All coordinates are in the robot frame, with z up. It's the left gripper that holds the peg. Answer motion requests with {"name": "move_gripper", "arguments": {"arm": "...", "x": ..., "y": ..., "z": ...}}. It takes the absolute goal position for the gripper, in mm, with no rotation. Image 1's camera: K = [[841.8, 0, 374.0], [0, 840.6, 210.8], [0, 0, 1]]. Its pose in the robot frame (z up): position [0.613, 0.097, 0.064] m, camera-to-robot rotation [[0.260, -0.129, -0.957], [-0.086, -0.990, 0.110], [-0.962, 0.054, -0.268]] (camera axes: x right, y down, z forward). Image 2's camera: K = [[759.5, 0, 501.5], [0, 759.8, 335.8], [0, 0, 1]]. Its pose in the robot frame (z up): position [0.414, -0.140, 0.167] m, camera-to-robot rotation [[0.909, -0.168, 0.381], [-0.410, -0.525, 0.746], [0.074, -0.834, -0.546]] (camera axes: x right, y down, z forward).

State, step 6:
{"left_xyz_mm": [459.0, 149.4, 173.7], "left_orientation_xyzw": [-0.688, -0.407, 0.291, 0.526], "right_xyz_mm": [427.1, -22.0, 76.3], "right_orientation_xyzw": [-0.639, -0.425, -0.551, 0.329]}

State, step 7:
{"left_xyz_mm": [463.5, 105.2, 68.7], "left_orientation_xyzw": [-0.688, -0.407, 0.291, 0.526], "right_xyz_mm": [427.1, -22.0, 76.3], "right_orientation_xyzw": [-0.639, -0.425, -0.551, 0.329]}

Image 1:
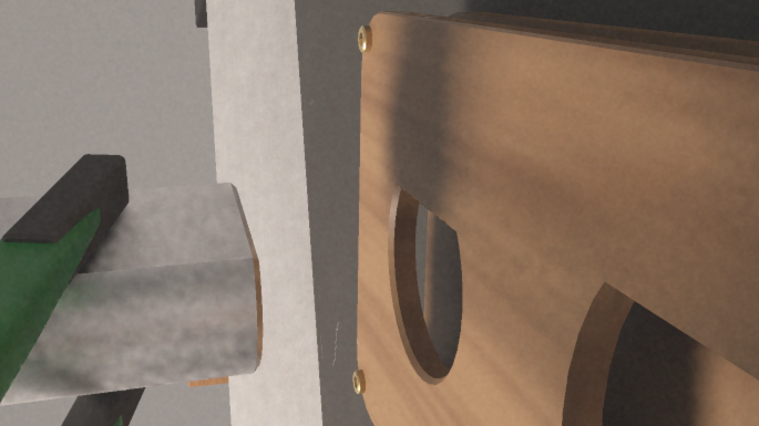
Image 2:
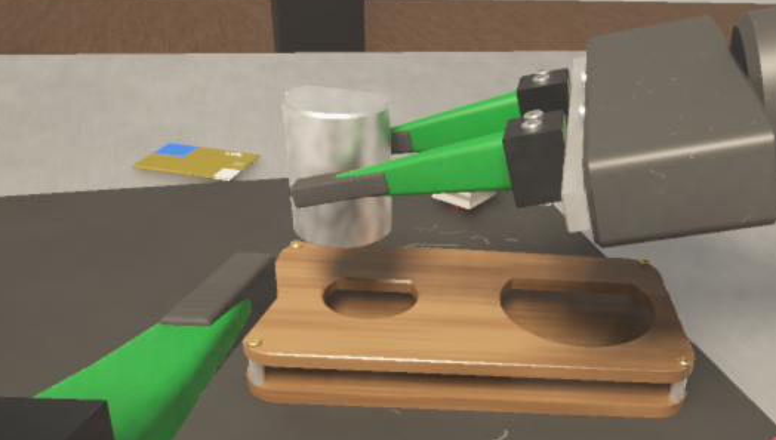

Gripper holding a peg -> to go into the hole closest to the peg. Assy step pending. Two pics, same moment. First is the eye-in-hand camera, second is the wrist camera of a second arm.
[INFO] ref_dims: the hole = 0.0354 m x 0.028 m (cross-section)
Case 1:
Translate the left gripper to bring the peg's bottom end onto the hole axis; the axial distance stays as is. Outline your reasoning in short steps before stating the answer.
Now at [463.5, 105.2, 68.7]
Move by [8.6, -2.7, 0.0]
x: 463.5 + 8.6 = 472.1
y: 105.2 - 2.7 = 102.5
z: 68.7 + 0.0 = 68.7
=> {"name": "move_gripper", "arguments": {"arm": "left", "x": 472.1, "y": 102.5, "z": 68.7}}

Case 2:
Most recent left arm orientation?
[-0.688, -0.407, 0.291, 0.526]

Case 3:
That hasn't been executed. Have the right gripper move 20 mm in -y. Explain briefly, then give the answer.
Now at [427.1, -22.0, 76.3]
Move by [0.0, -20.0, 0.0]
x: 427.1 + 0.0 = 427.1
y: -22.0 - 20.0 = -42.0
z: 76.3 + 0.0 = 76.3
=> {"name": "move_gripper", "arguments": {"arm": "right", "x": 427.1, "y": -42.0, "z": 76.3}}
